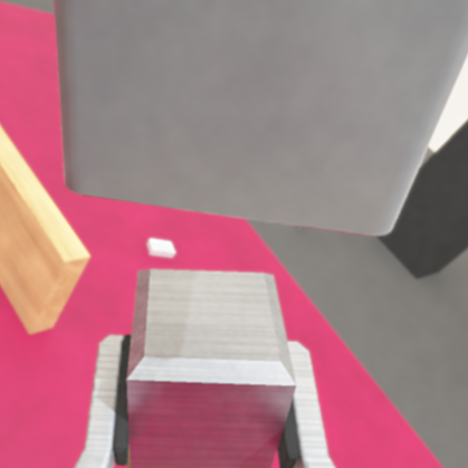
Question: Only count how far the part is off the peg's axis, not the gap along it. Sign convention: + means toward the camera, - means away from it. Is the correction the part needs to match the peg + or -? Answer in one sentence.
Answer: The correction is -.
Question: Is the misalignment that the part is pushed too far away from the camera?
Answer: No
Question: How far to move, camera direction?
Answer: 5 mm away from the camera.
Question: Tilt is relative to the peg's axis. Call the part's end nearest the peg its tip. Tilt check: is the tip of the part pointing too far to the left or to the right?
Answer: left
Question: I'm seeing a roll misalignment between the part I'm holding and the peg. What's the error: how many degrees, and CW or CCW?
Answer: 6.9° CW
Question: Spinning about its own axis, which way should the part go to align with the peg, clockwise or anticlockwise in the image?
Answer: It should go anticlockwise.
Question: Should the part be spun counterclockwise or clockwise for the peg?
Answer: Counterclockwise
